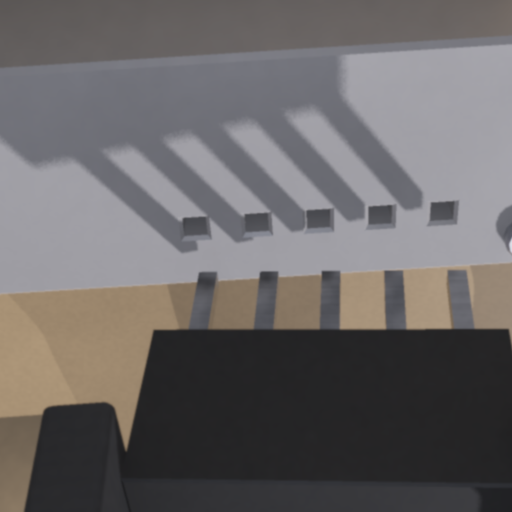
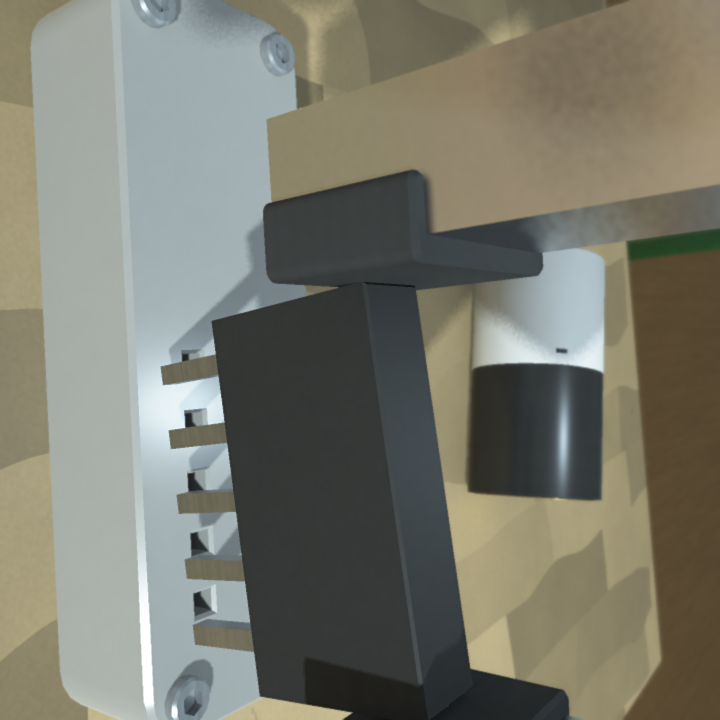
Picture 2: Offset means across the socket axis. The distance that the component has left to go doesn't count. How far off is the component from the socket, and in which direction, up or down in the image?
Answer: 2.6 mm down
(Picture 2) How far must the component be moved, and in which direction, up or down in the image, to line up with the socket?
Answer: 2.6 mm up
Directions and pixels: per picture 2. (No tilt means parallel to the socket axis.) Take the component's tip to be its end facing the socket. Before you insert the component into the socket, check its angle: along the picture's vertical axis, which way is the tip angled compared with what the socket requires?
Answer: Down
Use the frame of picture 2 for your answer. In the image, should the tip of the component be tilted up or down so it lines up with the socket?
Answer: up
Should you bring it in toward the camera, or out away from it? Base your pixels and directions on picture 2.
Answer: Out away from it
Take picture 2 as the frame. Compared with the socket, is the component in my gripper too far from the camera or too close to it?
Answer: It's too close to the camera.
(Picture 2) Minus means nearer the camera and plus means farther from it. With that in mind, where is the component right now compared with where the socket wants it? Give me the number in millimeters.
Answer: -5.7 mm
